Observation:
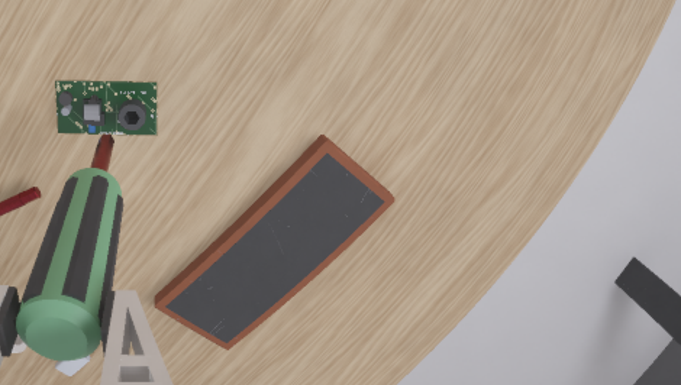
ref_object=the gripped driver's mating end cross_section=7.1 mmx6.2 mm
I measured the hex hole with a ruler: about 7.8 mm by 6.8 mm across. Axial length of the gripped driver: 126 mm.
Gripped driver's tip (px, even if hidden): [106, 139]
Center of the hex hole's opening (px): [131, 118]
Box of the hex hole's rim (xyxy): [124, 111, 139, 124]
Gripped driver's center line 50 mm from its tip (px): [93, 192]
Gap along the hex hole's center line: 23.1 mm
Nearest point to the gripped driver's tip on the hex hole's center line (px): [128, 136]
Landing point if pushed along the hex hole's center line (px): [112, 121]
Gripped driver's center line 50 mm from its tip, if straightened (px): [91, 193]

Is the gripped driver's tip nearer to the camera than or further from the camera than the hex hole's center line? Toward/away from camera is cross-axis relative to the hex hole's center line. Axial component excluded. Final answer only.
Further

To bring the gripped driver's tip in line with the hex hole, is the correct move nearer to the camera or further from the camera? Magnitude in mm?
Nearer, 4.3 mm

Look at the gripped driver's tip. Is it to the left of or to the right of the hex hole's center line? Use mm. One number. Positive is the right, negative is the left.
-8.7
